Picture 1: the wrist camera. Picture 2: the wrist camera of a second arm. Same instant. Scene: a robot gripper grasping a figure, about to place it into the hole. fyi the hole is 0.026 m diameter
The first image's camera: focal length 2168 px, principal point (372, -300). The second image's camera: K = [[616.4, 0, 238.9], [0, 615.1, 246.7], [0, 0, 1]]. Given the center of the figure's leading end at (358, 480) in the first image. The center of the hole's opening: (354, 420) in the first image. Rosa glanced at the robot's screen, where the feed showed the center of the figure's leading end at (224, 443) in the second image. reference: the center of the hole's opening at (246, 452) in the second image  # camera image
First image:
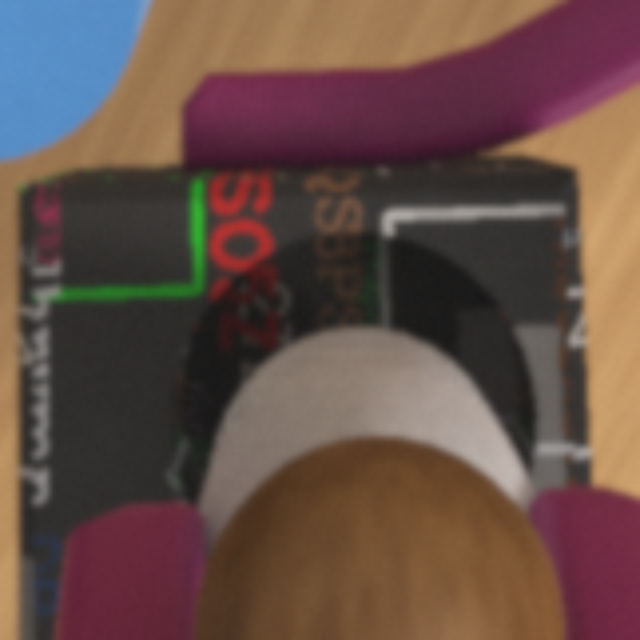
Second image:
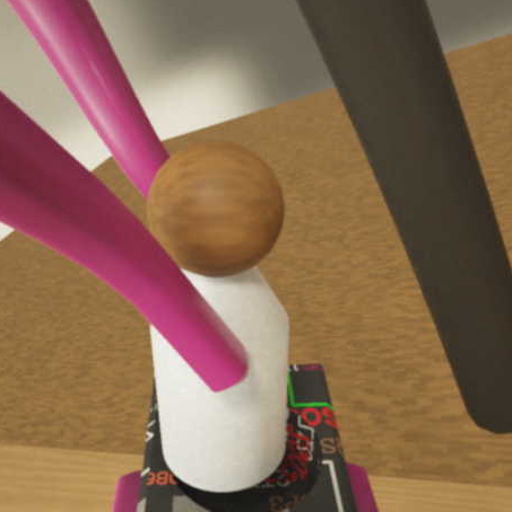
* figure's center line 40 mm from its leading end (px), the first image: (376, 615)
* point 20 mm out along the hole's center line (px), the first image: (360, 467)
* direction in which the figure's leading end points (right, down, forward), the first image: [-0.03, 0.18, 0.98]
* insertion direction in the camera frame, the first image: [-0.03, 0.18, 0.98]
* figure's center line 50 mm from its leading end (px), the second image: (214, 162)
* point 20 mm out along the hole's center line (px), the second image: (244, 359)
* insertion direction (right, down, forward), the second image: [0.01, 0.88, 0.48]
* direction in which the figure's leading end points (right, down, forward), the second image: [0.01, 0.88, 0.48]
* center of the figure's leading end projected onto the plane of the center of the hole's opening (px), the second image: (224, 453)
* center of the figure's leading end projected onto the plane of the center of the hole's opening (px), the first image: (358, 474)
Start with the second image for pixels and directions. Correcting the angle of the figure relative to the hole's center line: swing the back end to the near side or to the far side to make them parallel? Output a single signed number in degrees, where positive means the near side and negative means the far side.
0
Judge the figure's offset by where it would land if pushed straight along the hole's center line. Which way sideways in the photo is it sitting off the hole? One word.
left
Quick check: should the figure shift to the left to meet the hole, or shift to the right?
It should shift to the right.
